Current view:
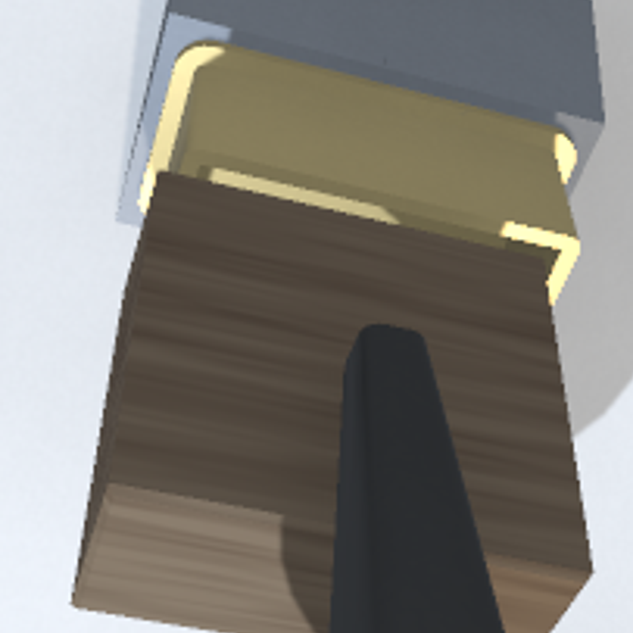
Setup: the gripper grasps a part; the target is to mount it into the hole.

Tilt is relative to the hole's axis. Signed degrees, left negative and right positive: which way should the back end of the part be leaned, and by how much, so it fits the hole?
+1.6°

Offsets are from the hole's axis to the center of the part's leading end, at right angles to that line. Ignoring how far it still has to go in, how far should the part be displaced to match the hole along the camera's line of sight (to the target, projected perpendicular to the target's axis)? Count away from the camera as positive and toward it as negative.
+5.7 mm

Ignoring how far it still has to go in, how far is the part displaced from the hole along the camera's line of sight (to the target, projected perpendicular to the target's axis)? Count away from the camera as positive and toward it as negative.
-5.7 mm

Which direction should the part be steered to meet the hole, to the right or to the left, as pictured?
It should be steered to the right.

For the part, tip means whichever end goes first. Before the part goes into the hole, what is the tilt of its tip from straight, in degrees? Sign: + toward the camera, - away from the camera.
+5.1°
